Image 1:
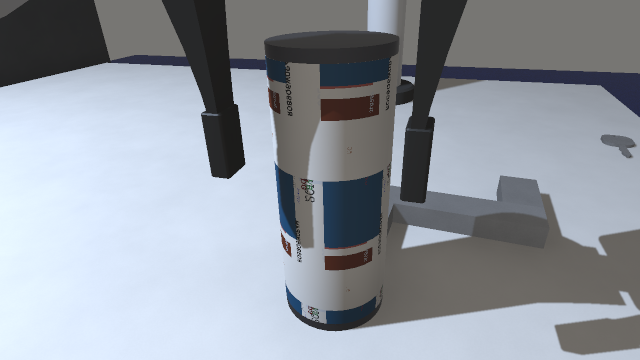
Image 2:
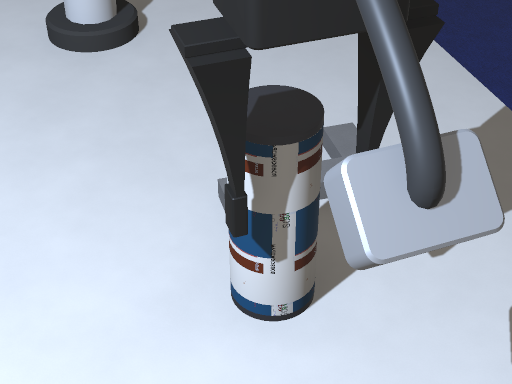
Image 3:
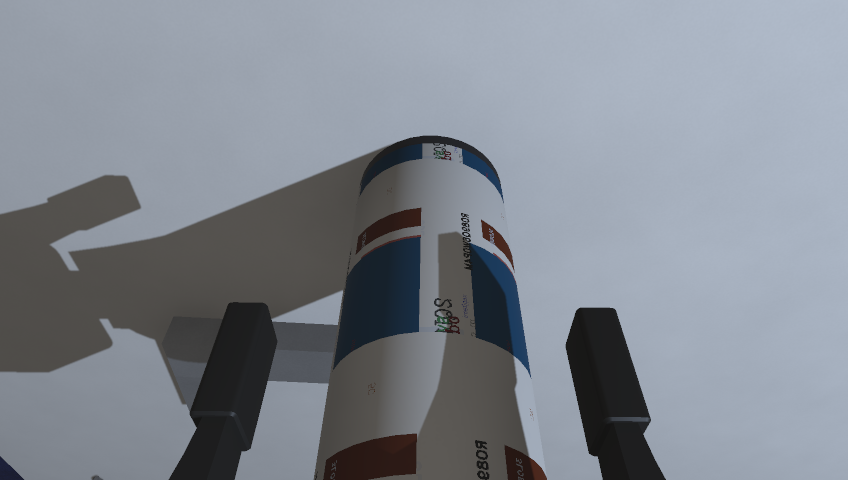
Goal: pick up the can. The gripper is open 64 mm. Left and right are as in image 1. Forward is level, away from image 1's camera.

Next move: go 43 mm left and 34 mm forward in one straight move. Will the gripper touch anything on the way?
Yes
